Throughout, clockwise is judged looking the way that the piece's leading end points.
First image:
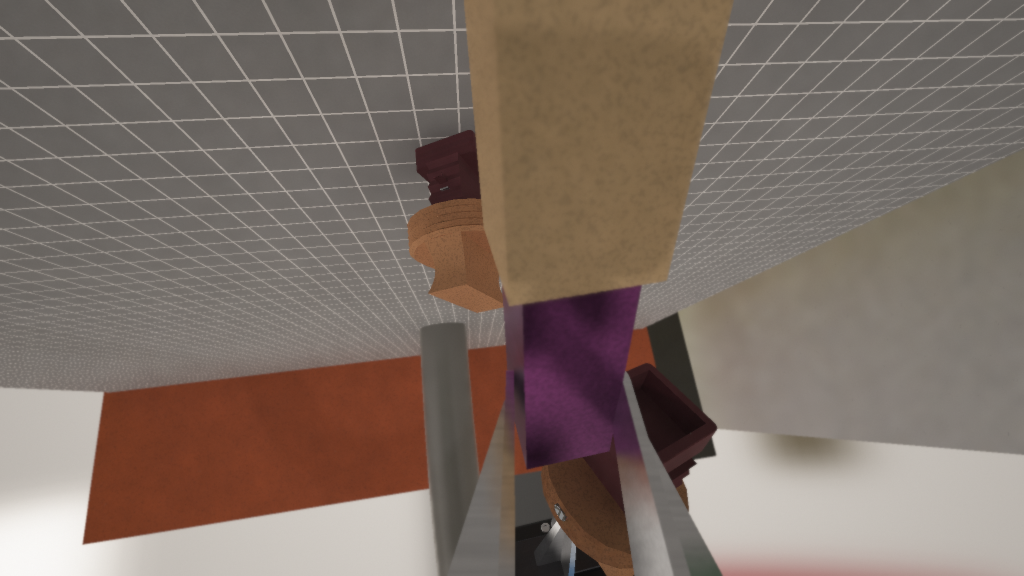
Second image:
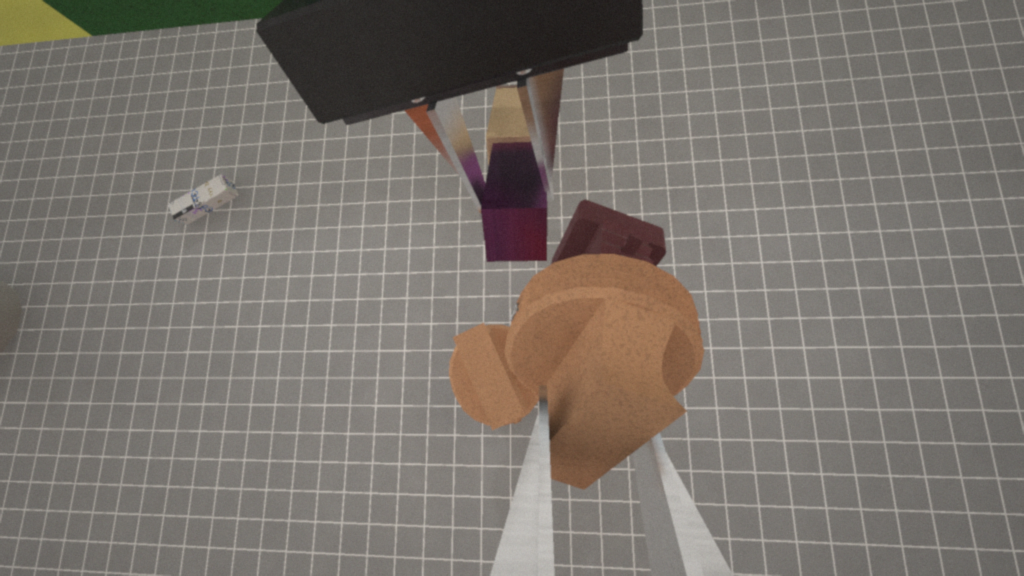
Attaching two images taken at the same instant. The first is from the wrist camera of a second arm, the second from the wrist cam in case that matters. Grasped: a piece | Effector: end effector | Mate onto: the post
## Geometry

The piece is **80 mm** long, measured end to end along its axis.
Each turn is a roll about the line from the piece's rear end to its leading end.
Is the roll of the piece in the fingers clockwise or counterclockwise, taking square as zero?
clockwise
